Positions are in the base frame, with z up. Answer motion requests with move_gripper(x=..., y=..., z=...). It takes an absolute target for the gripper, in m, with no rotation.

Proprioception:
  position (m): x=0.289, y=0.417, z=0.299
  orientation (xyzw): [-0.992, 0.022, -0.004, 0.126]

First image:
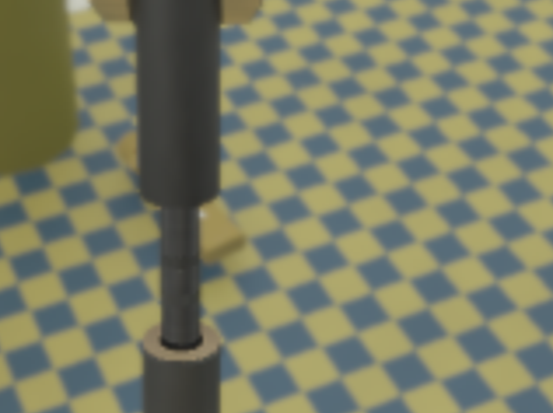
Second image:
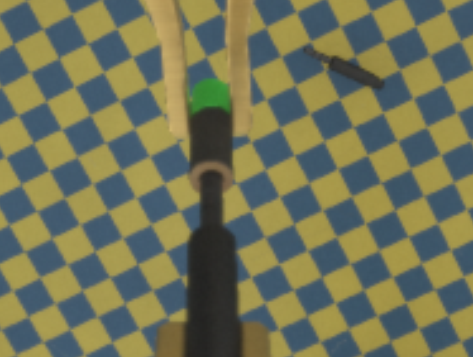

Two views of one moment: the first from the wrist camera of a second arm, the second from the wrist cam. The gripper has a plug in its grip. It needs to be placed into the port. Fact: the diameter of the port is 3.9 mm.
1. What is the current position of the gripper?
x=0.289, y=0.417, z=0.299
